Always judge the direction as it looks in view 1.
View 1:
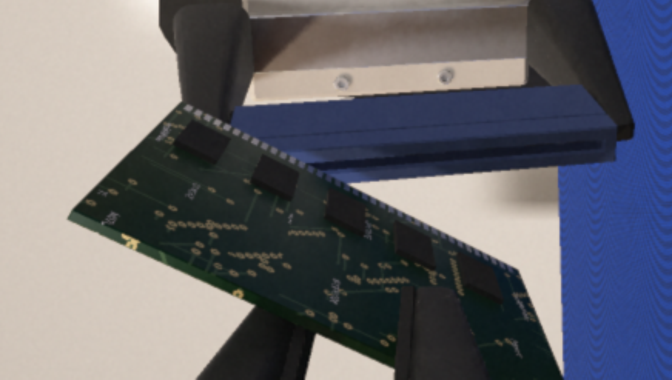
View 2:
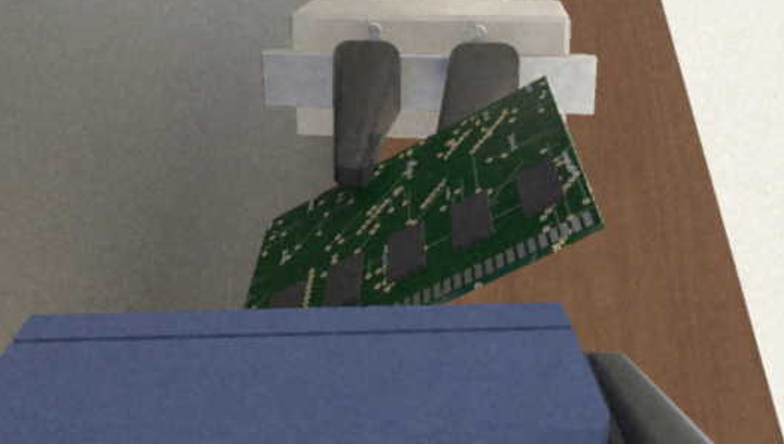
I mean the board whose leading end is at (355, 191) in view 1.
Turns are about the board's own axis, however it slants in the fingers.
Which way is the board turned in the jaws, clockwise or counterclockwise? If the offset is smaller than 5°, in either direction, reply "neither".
Clockwise
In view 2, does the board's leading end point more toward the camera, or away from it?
Toward
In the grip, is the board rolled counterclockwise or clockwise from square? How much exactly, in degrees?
Clockwise, 30°
